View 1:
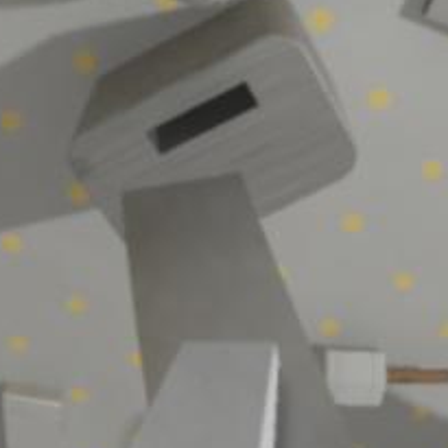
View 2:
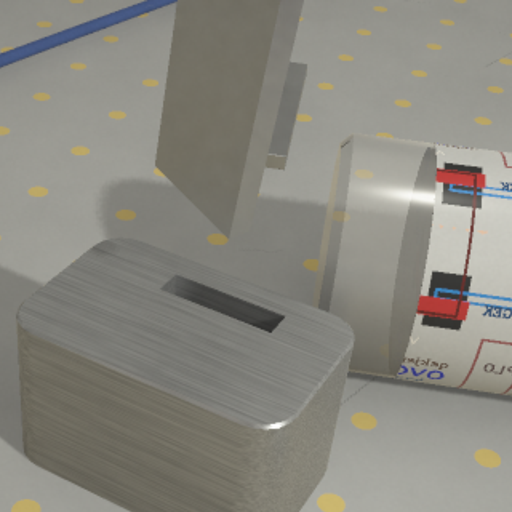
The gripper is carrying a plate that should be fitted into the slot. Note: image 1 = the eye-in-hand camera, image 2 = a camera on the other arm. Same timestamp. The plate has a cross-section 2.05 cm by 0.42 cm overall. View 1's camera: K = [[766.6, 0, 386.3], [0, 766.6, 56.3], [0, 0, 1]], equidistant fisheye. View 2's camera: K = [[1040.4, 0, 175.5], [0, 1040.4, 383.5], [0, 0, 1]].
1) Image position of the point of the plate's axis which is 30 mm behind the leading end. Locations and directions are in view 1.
(209, 302)

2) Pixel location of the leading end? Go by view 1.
(182, 191)

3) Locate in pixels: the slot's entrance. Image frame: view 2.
(222, 302)

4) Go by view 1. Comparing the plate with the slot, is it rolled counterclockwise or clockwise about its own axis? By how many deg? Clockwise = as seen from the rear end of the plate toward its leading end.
clockwise, 23 degrees

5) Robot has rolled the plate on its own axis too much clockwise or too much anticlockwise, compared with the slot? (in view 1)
clockwise

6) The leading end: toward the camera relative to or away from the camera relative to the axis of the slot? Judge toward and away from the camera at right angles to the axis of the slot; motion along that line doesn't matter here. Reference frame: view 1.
away

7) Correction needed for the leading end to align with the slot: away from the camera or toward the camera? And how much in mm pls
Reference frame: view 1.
toward, 4.5 mm

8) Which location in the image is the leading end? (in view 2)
(201, 198)

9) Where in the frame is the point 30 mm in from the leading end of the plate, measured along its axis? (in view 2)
(231, 30)

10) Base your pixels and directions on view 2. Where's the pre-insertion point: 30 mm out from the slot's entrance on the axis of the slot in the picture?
(238, 146)

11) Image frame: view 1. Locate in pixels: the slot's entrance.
(201, 119)

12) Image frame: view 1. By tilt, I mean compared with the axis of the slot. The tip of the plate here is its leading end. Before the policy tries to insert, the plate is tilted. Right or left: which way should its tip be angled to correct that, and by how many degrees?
Right, 9 degrees

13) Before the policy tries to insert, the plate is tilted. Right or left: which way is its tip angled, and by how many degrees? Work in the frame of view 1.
Left, 9 degrees

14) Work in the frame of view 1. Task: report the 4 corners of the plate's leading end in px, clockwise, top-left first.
(120, 190), (240, 171), (242, 192), (124, 212)

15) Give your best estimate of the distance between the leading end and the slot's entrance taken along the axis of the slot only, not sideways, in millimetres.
20.2 mm

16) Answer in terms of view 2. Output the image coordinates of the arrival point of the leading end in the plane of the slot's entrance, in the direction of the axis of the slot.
(192, 300)

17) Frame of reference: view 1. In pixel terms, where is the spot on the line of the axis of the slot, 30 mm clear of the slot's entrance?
(197, 199)

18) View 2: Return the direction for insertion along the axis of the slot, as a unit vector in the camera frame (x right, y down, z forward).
[-0.06, 0.76, 0.65]

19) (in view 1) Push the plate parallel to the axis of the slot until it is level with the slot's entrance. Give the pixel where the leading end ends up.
(187, 139)

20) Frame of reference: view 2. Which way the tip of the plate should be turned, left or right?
It should be turned to the right.

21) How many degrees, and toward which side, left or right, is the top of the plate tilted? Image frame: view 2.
5 degrees, right
